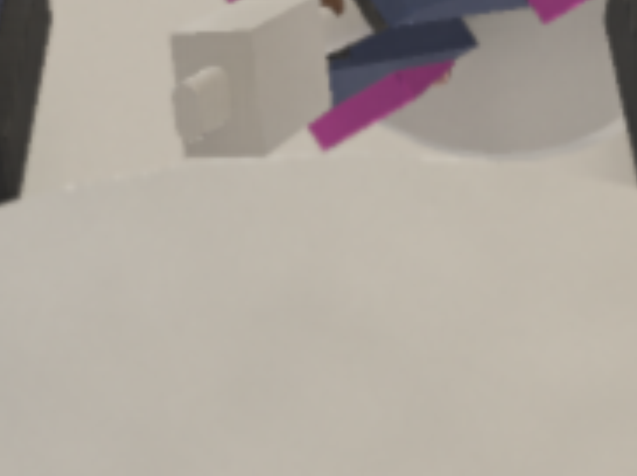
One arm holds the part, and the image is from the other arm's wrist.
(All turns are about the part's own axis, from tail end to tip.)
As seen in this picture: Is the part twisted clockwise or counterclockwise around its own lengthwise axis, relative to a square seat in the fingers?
Clockwise

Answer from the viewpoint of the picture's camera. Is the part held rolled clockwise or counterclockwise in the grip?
Clockwise

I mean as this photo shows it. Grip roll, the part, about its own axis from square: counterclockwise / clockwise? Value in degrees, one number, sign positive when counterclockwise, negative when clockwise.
-27

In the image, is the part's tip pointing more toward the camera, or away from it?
Toward
